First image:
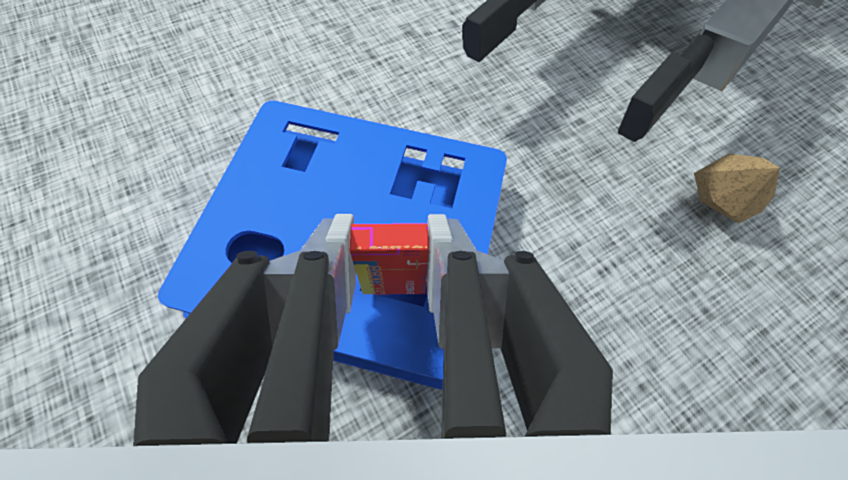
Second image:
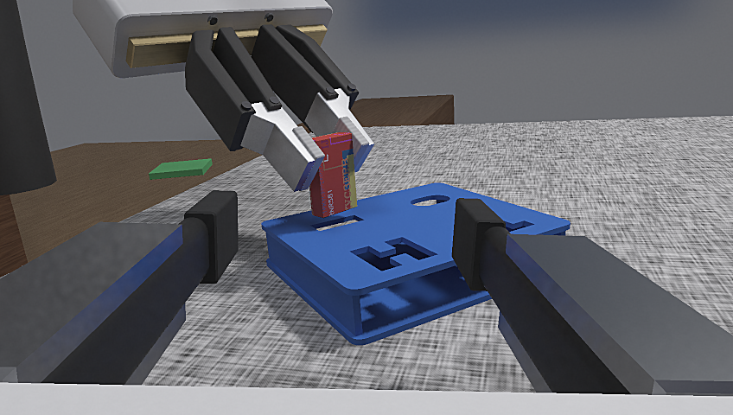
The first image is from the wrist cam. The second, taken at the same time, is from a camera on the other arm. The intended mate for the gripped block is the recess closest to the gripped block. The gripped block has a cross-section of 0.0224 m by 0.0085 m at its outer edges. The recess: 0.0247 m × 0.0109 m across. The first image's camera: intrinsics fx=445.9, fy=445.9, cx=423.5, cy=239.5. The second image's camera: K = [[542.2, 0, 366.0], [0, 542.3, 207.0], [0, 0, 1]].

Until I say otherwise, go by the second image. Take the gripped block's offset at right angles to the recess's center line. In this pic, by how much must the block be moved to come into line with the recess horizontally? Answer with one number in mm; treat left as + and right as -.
-0.7 mm

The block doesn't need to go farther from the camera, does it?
No, it doesn't.

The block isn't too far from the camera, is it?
Yes, it is.
